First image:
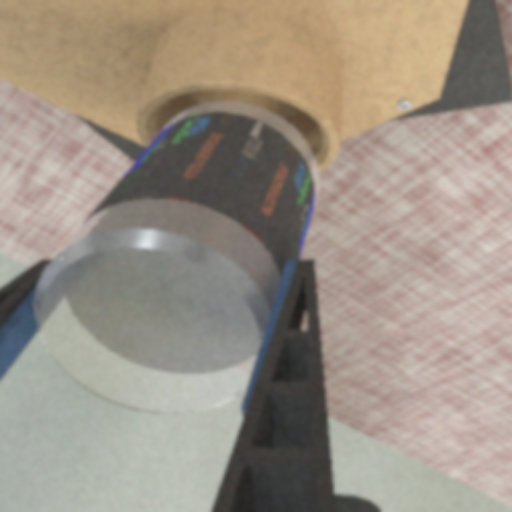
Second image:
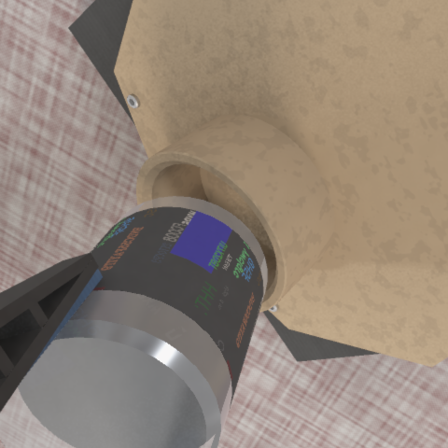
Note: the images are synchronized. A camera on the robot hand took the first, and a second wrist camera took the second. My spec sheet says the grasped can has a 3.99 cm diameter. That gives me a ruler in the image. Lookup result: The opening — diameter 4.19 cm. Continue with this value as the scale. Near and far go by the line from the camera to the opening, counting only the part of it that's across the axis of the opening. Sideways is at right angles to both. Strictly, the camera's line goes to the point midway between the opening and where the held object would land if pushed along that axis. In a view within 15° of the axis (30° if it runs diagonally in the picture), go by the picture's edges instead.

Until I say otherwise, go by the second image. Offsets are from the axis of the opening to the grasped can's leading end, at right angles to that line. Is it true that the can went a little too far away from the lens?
No
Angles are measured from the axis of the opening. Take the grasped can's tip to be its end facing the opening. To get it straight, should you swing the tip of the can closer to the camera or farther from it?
closer
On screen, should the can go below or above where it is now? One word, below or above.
above
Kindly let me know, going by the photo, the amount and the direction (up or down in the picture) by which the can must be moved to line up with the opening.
Up, 2.6 mm
